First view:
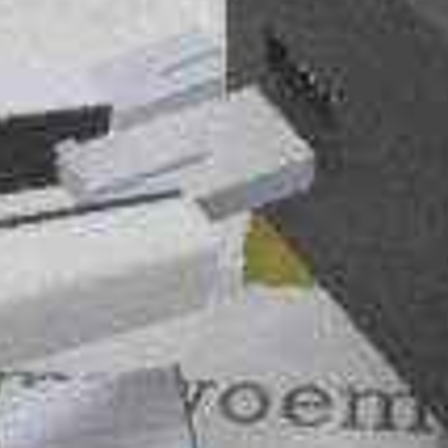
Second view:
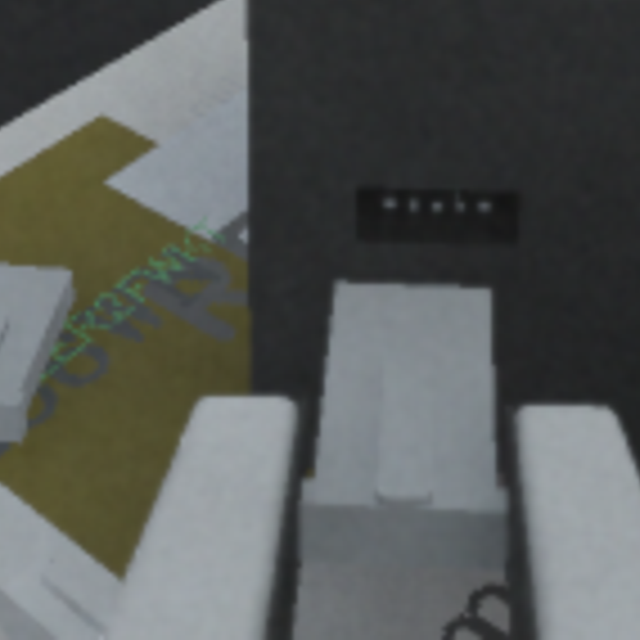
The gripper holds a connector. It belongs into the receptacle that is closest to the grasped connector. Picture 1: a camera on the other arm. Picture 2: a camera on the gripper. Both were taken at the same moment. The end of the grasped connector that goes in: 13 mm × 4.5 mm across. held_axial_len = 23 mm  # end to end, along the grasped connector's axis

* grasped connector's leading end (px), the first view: (285, 134)
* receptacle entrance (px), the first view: (299, 82)
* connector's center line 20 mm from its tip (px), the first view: (116, 194)
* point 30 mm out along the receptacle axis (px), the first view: (29, 177)
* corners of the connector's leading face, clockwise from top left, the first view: (255, 85), (316, 153), (315, 185), (255, 117)
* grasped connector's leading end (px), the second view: (412, 305)
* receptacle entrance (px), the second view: (437, 217)
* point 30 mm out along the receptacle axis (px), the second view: (439, 513)
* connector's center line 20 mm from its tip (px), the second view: (404, 498)
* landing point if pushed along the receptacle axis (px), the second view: (412, 302)
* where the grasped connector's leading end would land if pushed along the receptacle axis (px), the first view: (288, 133)
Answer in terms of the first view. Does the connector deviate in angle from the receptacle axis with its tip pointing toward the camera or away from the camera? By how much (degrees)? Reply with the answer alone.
toward, 1°
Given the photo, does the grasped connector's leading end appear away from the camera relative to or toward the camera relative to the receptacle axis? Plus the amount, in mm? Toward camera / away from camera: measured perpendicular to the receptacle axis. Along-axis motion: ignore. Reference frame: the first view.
away, 7.2 mm
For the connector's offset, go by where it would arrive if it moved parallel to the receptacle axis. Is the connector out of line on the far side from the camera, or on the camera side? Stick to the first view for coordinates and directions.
On the far side from the camera, 7.2 mm.
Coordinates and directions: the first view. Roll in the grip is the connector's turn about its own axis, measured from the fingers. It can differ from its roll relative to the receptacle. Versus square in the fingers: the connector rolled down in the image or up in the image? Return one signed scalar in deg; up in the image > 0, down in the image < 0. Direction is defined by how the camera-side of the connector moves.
0
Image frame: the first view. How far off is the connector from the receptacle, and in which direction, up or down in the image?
4.7 mm down
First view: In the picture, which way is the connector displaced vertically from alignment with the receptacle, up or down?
Down
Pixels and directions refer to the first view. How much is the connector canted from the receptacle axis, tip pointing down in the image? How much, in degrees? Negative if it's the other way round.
1
